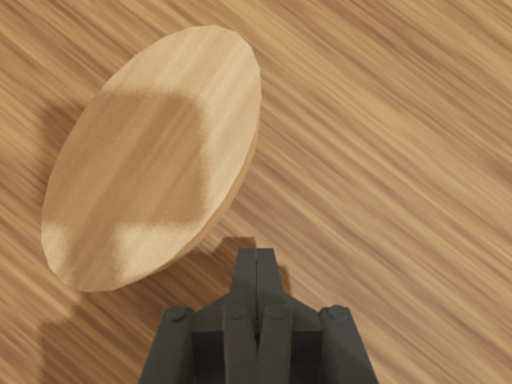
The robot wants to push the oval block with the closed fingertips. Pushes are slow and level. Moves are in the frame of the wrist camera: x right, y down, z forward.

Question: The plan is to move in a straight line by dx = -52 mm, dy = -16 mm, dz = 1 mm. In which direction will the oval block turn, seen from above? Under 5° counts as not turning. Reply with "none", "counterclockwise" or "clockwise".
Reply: clockwise

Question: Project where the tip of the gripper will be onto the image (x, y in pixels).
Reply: [100, 225]

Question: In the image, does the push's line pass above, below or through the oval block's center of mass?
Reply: Below it
